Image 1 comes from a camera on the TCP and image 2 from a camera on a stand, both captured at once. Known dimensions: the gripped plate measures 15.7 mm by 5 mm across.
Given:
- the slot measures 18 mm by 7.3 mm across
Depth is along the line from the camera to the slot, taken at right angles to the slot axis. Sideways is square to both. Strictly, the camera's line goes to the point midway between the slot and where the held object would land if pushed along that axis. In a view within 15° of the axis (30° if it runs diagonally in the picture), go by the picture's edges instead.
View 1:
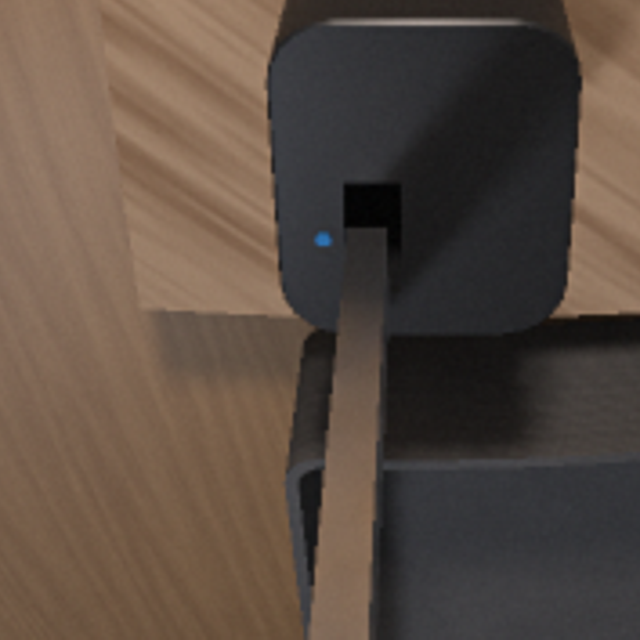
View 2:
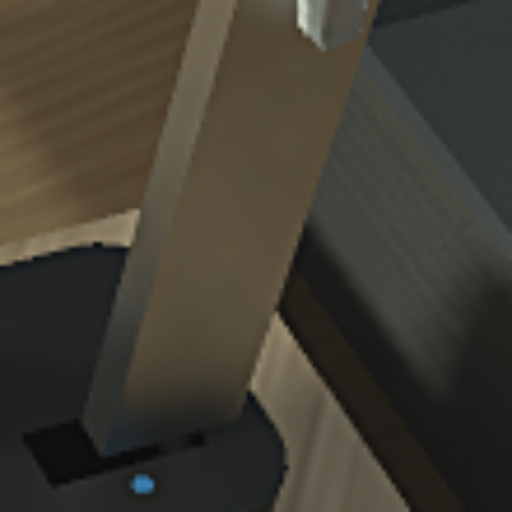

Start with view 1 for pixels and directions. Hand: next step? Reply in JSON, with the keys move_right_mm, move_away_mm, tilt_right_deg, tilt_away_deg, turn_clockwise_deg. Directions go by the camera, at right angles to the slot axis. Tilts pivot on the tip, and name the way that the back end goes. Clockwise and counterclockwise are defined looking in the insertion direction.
{"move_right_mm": 0.3, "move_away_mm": -4.6, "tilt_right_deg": 0, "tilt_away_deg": 0, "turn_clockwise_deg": 0}
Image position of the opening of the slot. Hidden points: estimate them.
(373, 239)
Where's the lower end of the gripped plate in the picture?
(368, 274)
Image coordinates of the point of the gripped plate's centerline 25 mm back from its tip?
(360, 405)
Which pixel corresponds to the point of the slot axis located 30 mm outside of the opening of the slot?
(363, 396)
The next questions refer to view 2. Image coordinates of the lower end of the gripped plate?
(159, 422)
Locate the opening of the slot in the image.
(113, 439)
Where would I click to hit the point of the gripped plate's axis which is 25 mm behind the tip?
(206, 269)
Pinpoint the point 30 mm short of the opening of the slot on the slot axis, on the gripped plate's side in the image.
(168, 256)
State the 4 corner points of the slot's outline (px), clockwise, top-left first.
(20, 435), (174, 391), (208, 443), (51, 487)
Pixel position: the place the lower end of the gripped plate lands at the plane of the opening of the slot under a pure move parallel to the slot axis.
(155, 432)
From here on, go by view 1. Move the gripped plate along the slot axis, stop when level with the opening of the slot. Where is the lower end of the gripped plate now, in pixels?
(369, 266)
